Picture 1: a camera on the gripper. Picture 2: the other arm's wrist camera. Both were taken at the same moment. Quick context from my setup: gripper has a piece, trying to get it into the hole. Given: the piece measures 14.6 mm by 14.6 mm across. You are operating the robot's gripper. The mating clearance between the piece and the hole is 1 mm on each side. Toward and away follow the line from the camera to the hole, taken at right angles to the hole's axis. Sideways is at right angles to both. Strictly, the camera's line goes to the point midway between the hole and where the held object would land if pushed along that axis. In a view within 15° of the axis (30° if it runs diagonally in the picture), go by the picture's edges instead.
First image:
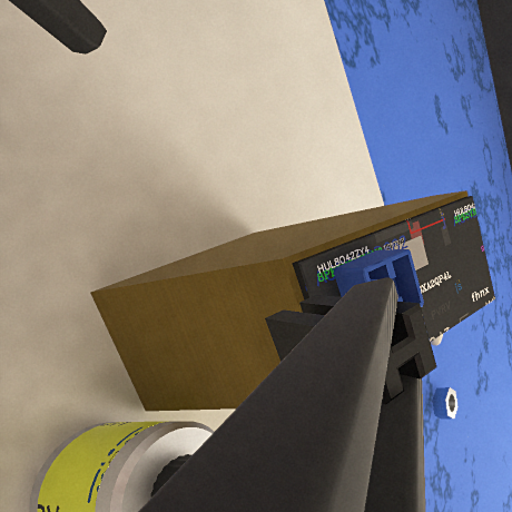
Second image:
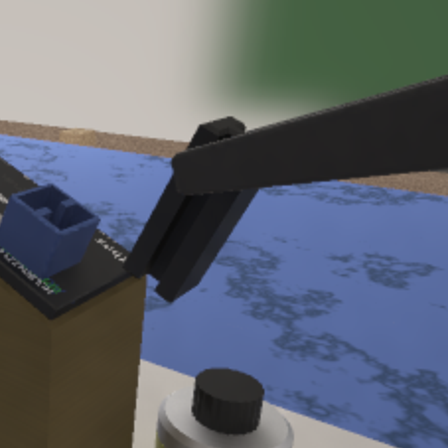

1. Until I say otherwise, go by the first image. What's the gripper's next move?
Move the piece 15 mm toward the top of the picture and 32 mm away from the viewer. Then guide it straight in.

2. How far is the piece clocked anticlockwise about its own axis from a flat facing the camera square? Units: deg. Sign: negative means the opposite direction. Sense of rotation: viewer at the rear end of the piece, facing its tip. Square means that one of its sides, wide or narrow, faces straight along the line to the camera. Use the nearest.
36
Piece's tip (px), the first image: [298, 332]
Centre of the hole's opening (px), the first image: [395, 288]
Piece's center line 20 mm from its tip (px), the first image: [343, 340]
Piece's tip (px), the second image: [159, 278]
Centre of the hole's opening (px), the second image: [56, 206]
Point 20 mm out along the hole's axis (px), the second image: [83, 144]
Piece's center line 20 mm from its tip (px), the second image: [197, 213]
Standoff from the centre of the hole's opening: 2 mm
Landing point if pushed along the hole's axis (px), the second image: [155, 285]
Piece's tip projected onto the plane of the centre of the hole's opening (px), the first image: [294, 331]
